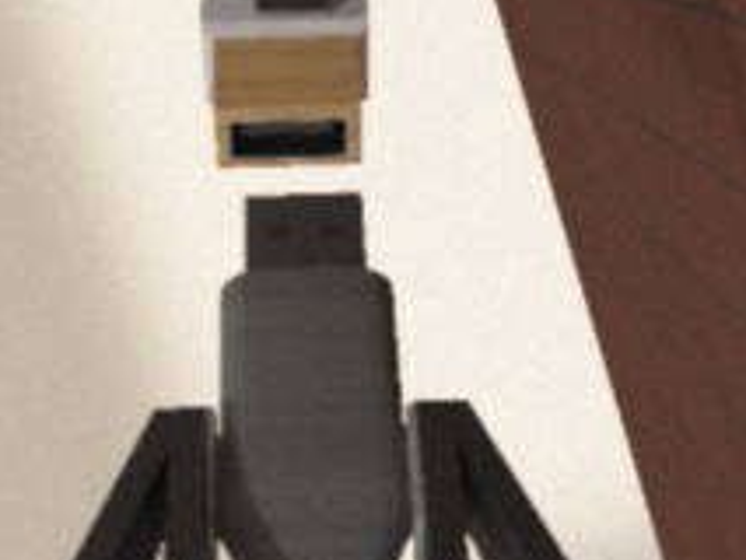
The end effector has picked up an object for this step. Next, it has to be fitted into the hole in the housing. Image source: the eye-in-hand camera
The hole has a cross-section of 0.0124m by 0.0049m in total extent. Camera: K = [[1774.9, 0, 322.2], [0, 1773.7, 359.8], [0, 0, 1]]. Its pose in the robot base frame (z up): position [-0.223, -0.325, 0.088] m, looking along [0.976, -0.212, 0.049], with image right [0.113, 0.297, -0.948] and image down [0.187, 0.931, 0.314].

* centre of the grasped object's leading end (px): (303, 206)
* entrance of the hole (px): (288, 139)
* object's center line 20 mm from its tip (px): (309, 357)
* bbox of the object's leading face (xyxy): [243, 188, 362, 224]
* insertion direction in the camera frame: [-0.03, -0.70, 0.71]
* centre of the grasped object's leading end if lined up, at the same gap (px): (289, 202)
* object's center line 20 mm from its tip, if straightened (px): (307, 343)
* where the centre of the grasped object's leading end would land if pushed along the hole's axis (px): (301, 144)

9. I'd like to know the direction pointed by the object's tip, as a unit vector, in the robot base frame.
[0.48, -0.86, -0.18]

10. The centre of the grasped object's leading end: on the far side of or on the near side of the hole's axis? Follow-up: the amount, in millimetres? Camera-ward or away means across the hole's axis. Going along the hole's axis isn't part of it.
1 mm to the far side

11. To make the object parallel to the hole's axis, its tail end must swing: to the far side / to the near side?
near side

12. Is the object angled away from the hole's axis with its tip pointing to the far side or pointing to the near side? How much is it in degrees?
5° to the near side

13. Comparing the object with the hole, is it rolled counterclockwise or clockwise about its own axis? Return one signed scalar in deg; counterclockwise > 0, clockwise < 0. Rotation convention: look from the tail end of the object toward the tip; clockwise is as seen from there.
0
